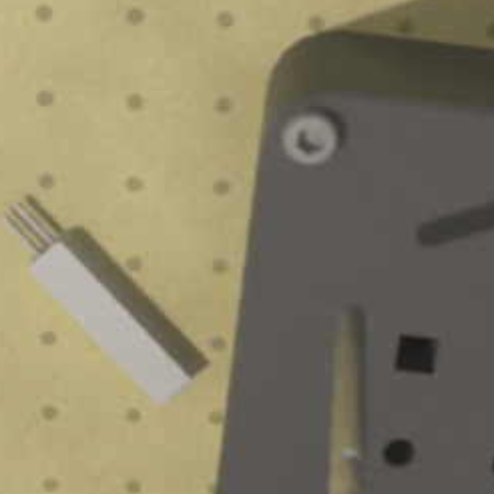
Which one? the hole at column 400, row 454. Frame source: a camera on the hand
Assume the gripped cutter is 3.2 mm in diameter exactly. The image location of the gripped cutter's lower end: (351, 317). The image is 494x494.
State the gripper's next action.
Swing the gripped cutter's tail end 2.1 deg to the right, pivoting on its leading end. Shift the gripped cutter 4 mm to the right and 26 mm further from the camera. Then slide it straight in.
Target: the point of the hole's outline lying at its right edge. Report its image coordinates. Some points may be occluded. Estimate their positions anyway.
(415, 452)
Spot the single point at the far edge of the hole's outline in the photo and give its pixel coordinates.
(401, 467)
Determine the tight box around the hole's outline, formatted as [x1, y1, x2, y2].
[384, 440, 415, 467]
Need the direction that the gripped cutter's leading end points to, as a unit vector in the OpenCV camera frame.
[0.02, -0.27, 0.96]
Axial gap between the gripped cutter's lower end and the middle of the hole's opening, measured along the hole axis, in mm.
13 mm
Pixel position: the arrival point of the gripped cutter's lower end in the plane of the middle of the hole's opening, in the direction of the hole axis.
(348, 258)
